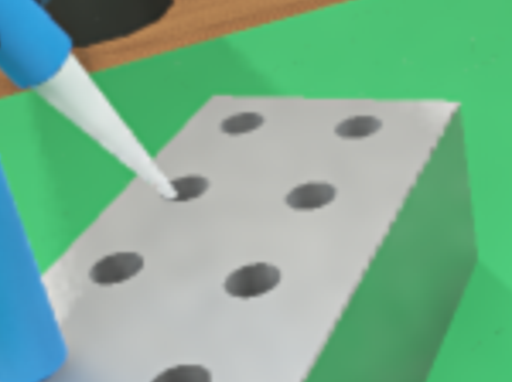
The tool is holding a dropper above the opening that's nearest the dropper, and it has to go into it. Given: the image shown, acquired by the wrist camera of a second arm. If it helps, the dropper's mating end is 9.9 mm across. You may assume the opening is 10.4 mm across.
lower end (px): (172, 195)
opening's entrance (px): (185, 188)
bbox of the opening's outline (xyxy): [160, 175, 209, 202]
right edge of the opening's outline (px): (209, 182)
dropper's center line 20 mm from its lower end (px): (112, 133)
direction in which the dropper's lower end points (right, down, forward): [0.47, 0.61, 0.64]
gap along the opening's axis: 1 mm
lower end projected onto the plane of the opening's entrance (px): (172, 197)
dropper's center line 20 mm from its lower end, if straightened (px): (148, 108)

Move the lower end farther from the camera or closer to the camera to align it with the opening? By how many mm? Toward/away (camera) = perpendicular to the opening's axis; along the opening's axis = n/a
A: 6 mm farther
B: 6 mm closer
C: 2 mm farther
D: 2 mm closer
C

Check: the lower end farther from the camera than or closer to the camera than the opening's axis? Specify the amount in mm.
2 mm closer

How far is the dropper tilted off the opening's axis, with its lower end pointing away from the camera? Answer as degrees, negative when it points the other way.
9

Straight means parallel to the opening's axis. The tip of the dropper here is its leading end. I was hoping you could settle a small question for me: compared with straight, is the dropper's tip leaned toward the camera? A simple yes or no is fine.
No

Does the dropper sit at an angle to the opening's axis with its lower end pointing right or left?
right

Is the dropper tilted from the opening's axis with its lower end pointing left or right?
right
